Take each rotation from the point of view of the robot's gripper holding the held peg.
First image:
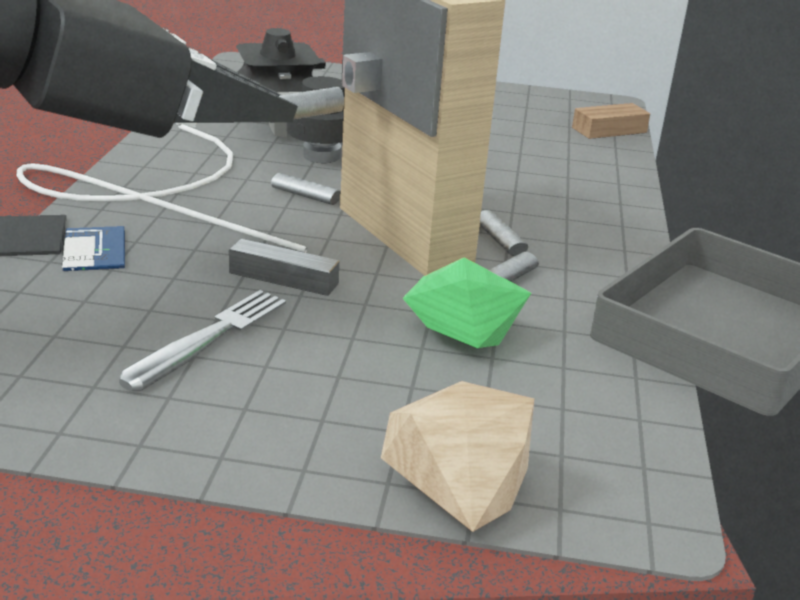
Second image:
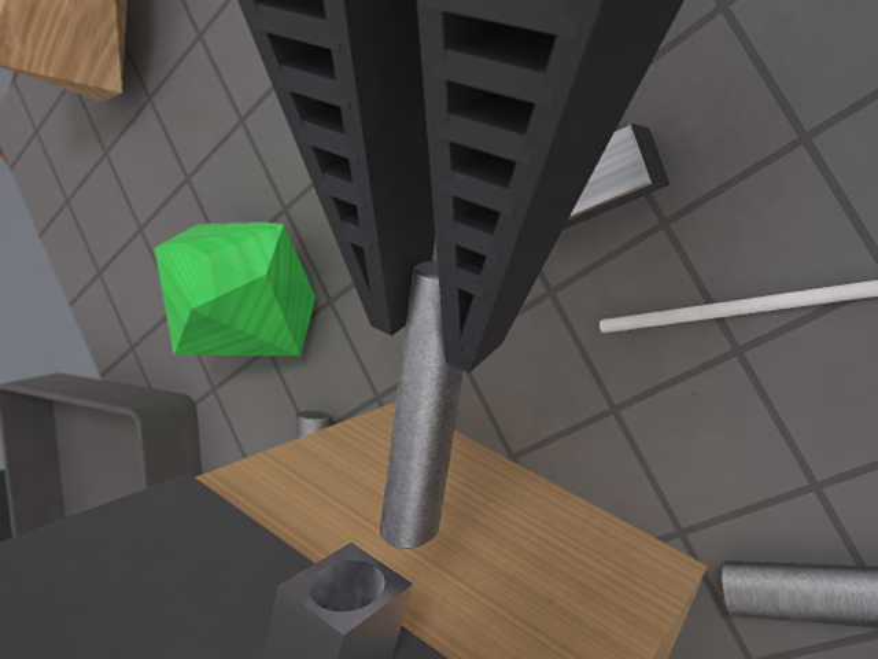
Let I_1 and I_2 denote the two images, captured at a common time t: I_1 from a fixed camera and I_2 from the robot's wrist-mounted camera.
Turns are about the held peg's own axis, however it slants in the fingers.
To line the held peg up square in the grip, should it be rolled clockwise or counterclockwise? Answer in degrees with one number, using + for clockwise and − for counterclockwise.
13

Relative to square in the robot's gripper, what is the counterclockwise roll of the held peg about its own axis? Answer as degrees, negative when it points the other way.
13
